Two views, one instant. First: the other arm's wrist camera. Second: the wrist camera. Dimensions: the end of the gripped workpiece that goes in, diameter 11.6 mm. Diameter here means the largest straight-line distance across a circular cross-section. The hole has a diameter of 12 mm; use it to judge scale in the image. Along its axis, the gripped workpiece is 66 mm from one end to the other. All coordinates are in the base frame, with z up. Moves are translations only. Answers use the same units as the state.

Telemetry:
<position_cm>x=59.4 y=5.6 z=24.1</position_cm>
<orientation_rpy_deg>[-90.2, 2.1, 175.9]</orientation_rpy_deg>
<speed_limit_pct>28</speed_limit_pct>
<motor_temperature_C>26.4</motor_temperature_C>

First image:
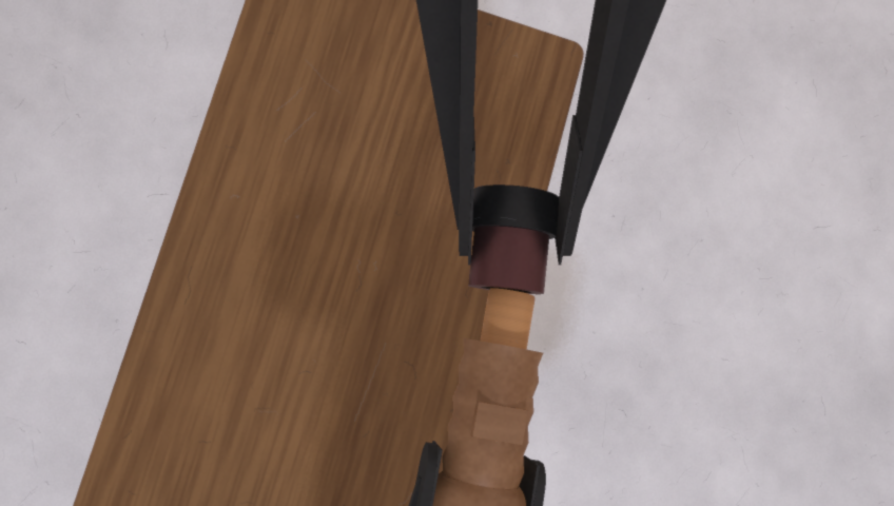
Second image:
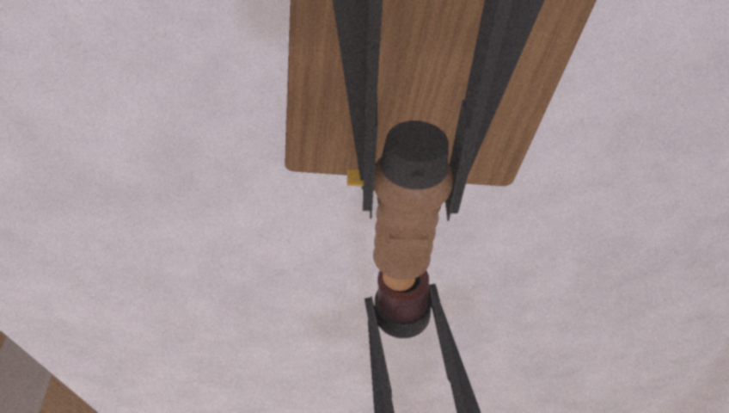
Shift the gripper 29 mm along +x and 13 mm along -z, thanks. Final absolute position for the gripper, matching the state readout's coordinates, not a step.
x=62.3 y=5.6 z=22.8
